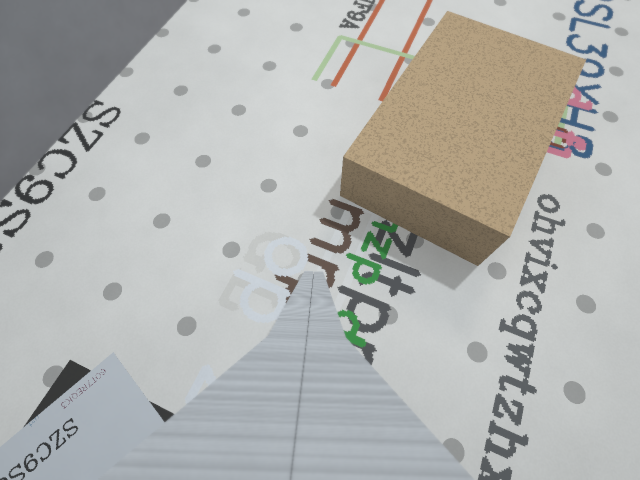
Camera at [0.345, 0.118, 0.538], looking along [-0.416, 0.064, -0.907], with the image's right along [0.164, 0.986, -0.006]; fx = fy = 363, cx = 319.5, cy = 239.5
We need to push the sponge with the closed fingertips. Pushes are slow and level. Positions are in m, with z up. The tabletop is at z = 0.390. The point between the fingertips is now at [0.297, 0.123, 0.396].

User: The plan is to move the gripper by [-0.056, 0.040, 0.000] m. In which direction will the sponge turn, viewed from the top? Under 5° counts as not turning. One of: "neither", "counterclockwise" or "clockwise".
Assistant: clockwise
